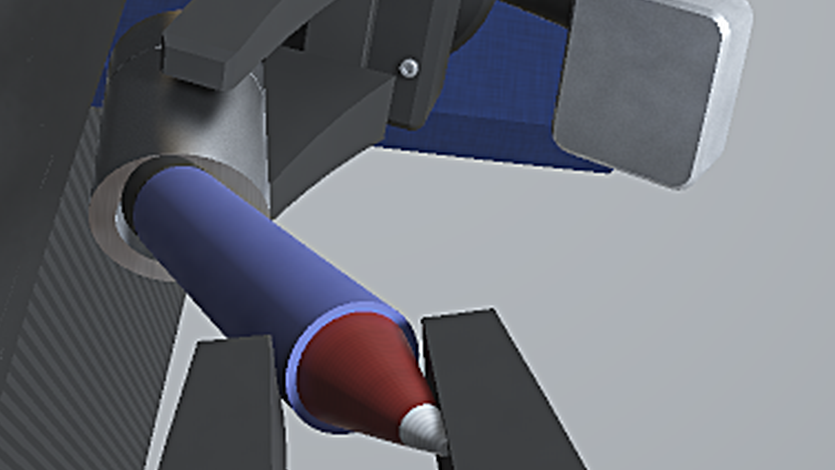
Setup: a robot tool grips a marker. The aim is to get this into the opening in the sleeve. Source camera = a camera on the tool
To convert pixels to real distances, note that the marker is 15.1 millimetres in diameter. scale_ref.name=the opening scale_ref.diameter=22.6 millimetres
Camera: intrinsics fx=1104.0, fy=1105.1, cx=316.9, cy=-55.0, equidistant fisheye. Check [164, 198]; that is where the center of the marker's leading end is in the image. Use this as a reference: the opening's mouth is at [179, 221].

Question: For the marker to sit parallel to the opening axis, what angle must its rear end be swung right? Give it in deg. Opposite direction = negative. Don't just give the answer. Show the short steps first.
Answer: Leading end at [164, 198]
50 mm back along its center line: [274, 299]
If it were straight, that would be at [152, 457]
The difference has a component of 112.5 px right
At about 7.99 px/mm, that's 112.5 / 7.99 = 14.1 mm
Its rear end leans asin(14.1 / 50) = 16° that way, so its leading end points left
Final answer: -16
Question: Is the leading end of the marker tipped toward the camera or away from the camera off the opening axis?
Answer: Away
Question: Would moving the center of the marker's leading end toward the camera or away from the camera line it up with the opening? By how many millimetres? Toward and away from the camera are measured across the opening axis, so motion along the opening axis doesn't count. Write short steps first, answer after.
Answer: Leading end at [164, 198], opening at [179, 221]
Gap along the axis ≈ 8.8 mm
Pushed straight in, it lands at [166, 162]
Its miss has a component of 58.3 px toward the camera
Scale that way ≈ 4.18 px/mm
Offset = 58.3 / 4.18 = 13.9 mm
Final answer: 13.9 mm away
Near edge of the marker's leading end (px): [160, 160]
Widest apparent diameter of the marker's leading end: 80 px
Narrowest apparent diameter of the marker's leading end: 75 px
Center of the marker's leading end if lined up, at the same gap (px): [177, 257]
